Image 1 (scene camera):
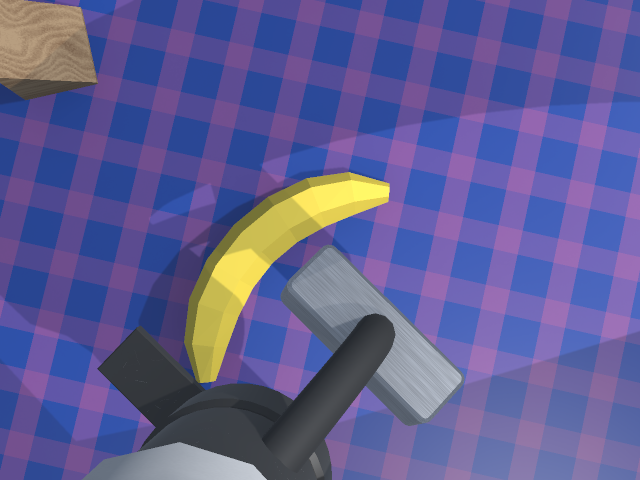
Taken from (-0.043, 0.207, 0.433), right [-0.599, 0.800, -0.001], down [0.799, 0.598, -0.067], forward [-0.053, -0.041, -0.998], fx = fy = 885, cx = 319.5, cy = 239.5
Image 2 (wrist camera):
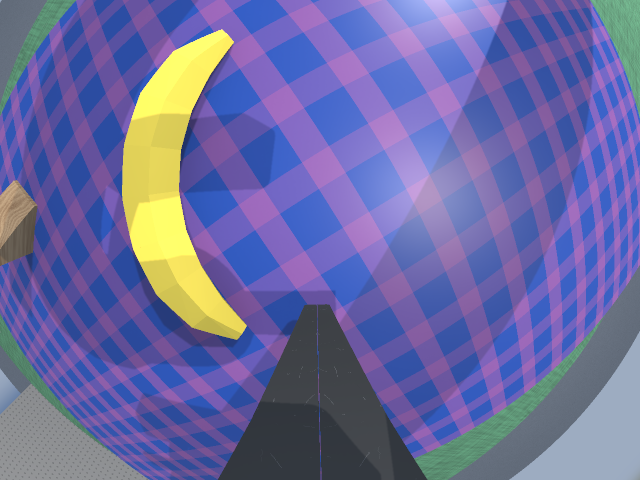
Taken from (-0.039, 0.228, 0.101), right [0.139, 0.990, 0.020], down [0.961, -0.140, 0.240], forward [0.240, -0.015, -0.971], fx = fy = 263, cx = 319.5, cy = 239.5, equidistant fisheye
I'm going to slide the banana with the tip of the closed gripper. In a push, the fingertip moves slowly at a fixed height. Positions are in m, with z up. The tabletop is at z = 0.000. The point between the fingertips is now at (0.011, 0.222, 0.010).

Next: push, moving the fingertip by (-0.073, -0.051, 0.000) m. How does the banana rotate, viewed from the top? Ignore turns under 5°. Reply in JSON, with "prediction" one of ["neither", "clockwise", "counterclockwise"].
{"prediction": "counterclockwise"}
